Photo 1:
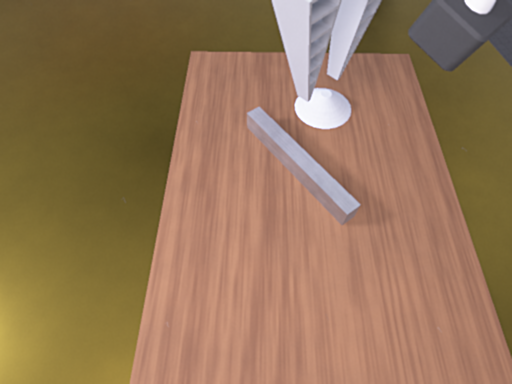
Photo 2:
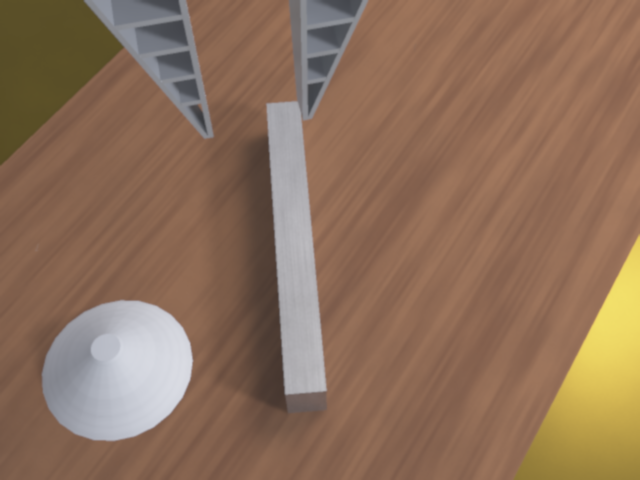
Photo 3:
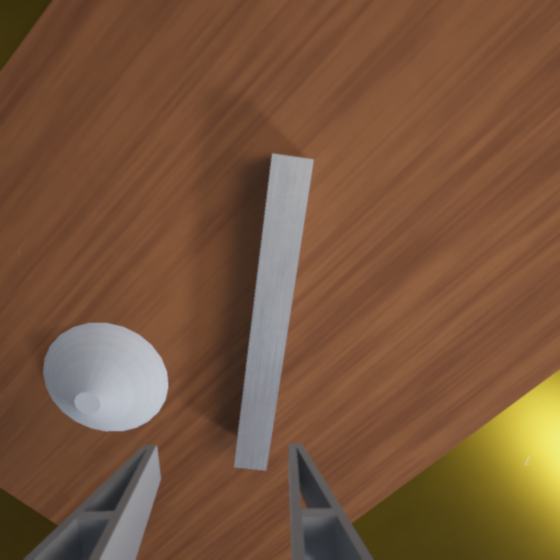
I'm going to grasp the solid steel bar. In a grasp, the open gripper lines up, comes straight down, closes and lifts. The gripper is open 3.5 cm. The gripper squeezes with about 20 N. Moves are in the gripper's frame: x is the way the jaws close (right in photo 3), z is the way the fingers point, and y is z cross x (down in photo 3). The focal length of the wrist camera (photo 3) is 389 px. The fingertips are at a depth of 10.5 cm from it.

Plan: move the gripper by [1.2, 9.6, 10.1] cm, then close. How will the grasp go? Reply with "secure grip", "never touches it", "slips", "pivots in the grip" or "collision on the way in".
never touches it
